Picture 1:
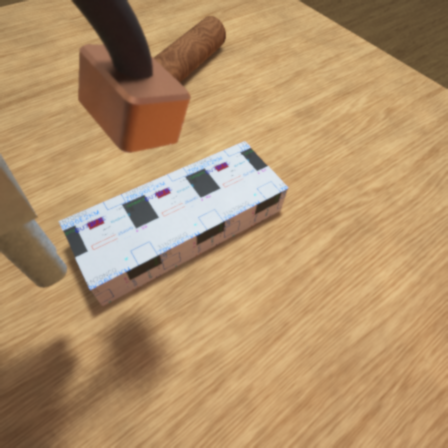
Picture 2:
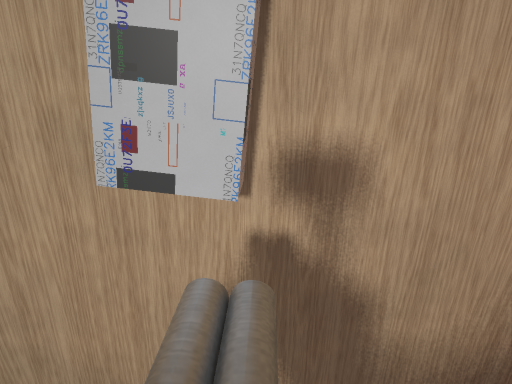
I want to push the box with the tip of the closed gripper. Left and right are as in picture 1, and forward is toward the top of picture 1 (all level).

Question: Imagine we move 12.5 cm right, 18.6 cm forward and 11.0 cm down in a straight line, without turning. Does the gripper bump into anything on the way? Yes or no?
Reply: Yes
